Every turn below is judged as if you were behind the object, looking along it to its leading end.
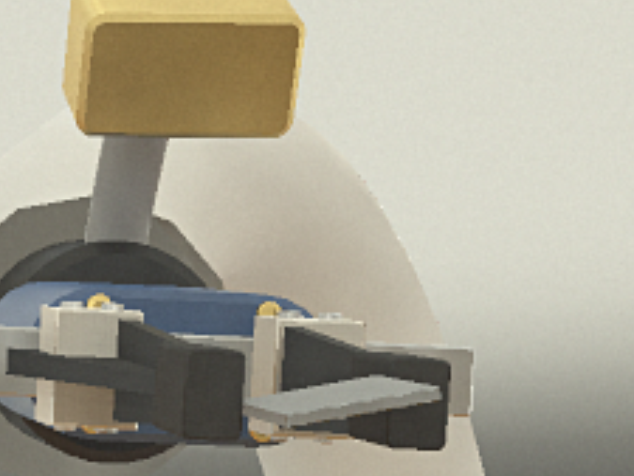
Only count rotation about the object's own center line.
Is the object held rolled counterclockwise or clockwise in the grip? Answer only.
Clockwise
